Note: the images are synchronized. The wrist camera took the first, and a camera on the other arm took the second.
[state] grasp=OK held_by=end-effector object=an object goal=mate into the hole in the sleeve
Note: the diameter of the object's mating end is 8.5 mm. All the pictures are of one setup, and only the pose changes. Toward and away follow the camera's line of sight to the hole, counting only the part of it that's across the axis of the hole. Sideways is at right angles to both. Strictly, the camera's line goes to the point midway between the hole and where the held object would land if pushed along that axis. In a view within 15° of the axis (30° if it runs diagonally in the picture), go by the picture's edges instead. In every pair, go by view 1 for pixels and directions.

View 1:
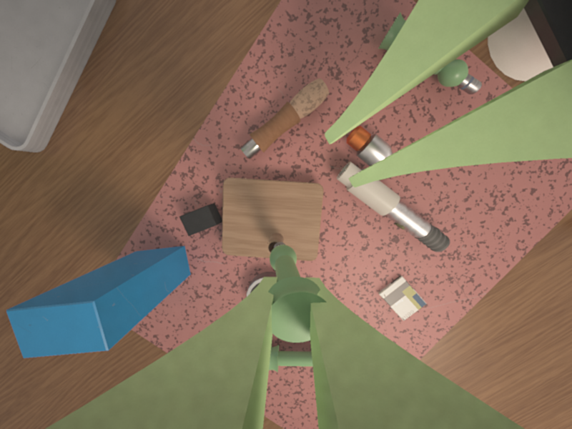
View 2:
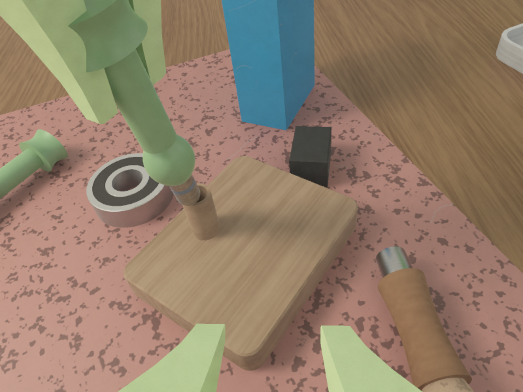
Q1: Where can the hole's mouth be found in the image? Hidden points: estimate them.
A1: (274, 247)
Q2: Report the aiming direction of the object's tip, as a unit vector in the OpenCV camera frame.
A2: [-0.12, -0.16, 0.98]

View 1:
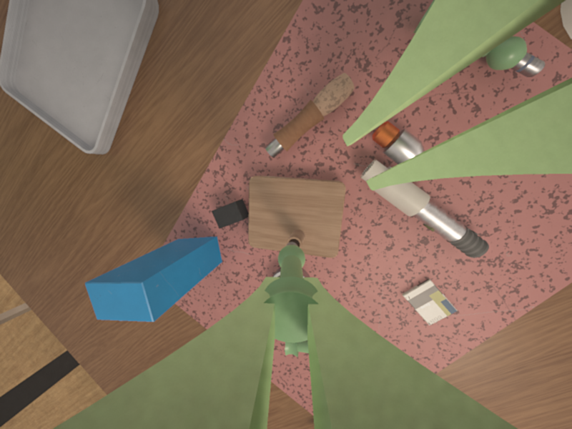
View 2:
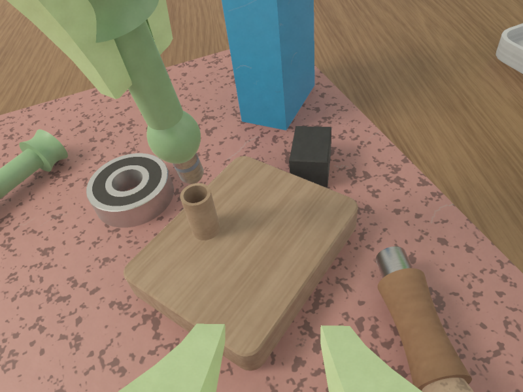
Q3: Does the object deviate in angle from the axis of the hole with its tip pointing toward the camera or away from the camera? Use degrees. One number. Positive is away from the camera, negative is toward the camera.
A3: 7
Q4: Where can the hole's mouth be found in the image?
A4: (294, 244)
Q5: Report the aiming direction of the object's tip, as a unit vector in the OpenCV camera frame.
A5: [0.03, -0.16, 0.99]
